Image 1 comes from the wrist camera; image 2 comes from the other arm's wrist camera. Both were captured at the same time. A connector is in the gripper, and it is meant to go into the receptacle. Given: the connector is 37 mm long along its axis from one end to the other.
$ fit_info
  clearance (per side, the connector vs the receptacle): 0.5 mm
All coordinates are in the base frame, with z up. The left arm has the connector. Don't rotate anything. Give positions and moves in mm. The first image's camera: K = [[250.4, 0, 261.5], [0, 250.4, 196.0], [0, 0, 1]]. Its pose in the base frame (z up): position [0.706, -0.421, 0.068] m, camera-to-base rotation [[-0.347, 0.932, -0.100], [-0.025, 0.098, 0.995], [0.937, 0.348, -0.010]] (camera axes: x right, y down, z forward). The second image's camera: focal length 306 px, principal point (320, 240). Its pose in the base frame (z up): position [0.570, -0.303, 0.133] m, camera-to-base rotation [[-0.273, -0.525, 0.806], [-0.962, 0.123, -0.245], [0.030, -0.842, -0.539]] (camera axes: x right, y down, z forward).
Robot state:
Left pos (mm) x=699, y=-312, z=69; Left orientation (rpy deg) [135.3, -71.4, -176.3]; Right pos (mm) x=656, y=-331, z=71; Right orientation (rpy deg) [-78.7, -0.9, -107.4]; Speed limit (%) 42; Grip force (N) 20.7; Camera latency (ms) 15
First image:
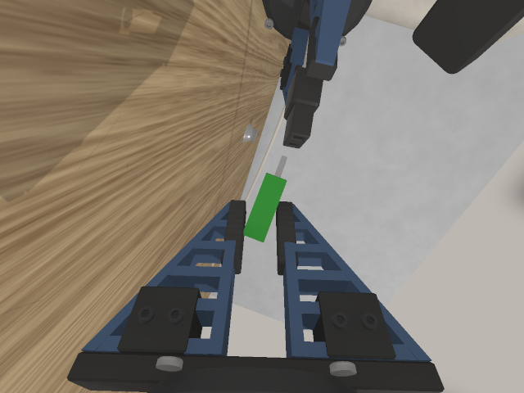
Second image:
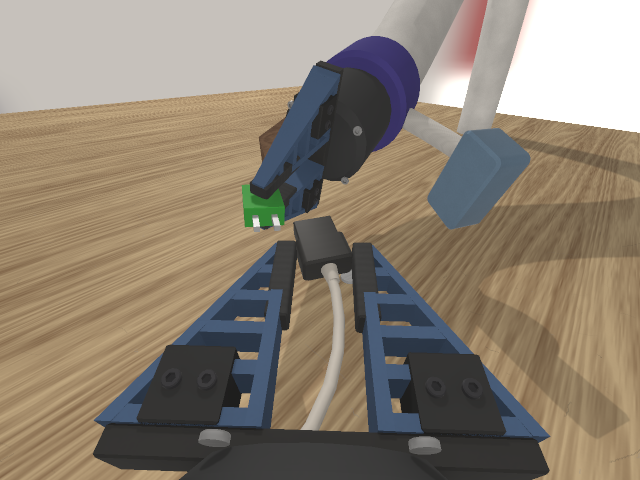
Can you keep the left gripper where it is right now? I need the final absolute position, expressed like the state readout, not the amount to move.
x=699, y=-312, z=69

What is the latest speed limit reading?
42%

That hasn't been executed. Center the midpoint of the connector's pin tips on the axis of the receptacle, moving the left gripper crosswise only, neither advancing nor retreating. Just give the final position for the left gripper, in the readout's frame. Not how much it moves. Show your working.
Now at x=699, y=-312, z=69
Move by x=0, y=-18, z=2
x: 699 + 0 = 699
y: -312 - 18 = -330
z: 69 + 2 = 71
=> x=699, y=-330, z=71
